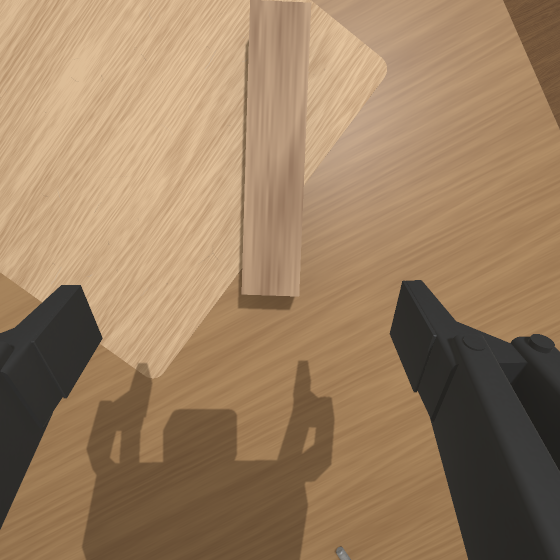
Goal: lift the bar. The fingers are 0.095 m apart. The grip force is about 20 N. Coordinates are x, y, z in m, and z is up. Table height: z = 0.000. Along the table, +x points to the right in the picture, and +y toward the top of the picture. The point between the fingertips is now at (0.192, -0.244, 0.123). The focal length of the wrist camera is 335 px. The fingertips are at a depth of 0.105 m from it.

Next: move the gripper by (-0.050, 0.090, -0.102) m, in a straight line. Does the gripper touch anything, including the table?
Yes.
